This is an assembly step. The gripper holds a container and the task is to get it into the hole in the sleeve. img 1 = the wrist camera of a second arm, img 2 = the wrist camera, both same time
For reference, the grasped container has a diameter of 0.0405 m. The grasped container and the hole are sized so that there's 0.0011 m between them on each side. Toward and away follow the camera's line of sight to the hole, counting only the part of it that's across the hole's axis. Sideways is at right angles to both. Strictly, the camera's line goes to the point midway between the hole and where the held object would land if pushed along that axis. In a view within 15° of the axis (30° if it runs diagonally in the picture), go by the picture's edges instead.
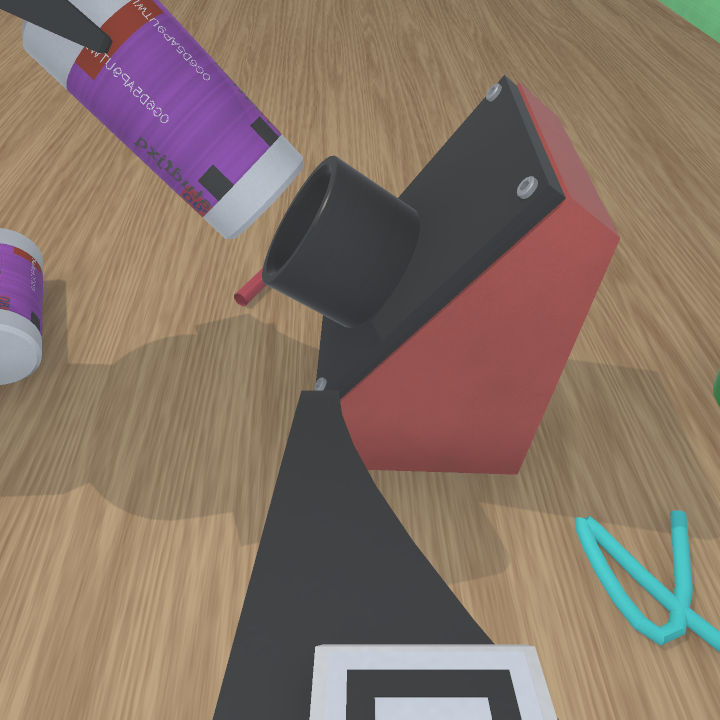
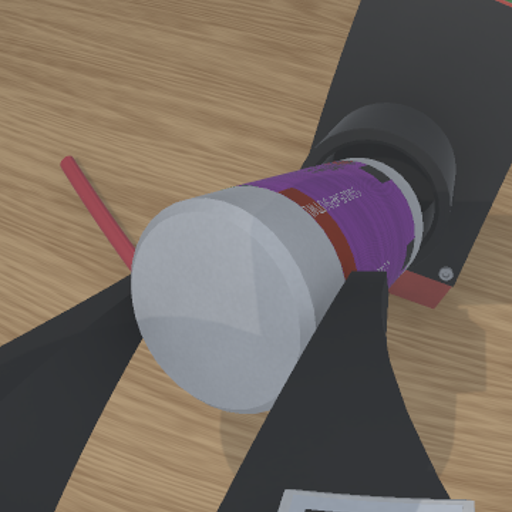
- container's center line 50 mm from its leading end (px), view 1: x=155, y=89

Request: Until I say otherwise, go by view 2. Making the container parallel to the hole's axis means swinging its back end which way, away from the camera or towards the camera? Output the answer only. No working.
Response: away

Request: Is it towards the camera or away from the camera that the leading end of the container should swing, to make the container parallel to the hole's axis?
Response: towards
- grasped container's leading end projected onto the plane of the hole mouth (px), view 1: x=296, y=219
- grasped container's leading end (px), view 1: x=267, y=202

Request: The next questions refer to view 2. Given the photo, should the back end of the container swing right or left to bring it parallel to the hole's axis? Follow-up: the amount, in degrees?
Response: right, 12 degrees

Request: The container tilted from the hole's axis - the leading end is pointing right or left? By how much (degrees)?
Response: right, 12 degrees
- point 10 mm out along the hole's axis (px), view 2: x=364, y=218
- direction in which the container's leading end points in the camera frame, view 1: [0.67, 0.64, 0.37]
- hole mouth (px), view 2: x=370, y=206
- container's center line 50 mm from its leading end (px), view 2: x=290, y=264
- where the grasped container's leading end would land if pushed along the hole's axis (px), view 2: x=368, y=206
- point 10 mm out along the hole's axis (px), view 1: x=273, y=205
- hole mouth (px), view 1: x=297, y=219
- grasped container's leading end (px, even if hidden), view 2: x=361, y=222

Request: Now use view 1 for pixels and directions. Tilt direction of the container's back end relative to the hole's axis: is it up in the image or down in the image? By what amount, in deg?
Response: up, 15 degrees
